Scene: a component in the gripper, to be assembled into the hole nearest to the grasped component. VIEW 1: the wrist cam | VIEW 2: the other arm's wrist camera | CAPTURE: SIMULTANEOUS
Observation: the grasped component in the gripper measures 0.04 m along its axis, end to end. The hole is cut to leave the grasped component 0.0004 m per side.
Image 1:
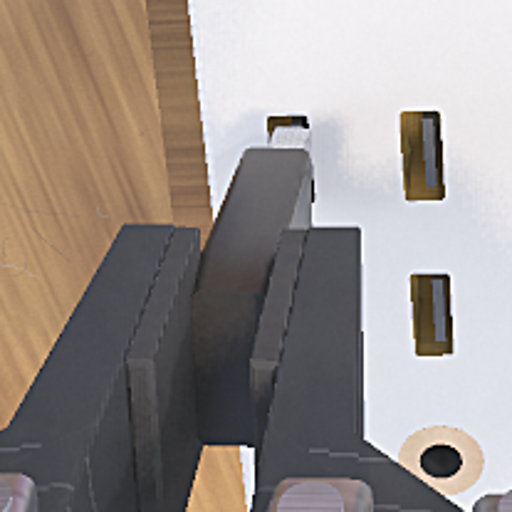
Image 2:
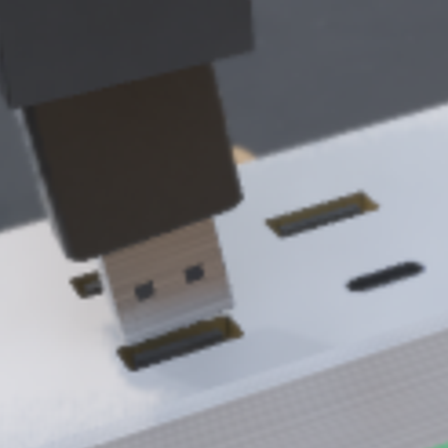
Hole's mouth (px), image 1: x=291, y=160
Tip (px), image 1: x=293, y=172
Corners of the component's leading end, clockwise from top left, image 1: x=274, y=126, x=311, y=127, x=312, y=216, x=276, y=216
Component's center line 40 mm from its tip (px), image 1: x=231, y=369
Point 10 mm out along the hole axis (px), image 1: x=279, y=205
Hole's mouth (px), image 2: x=180, y=342
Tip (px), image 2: x=175, y=318
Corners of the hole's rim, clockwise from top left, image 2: x=113, y=348, x=228, y=312, x=246, y=335, x=130, y=373
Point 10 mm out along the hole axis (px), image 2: x=166, y=258
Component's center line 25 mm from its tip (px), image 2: x=118, y=105
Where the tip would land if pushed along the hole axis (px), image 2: x=178, y=339
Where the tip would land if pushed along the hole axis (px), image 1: x=296, y=161

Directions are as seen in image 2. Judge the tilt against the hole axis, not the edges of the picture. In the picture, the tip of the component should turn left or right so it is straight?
left

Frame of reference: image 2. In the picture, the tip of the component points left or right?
right

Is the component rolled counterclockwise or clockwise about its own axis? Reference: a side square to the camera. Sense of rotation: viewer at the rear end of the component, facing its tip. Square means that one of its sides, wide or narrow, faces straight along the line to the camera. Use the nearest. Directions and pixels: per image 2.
Counterclockwise

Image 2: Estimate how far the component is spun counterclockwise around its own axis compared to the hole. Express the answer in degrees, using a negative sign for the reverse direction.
-3

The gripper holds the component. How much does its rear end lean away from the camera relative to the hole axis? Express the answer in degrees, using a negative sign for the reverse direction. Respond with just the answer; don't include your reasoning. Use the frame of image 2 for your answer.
-2

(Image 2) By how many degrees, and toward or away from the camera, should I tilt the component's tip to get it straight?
2 degrees, toward the camera.
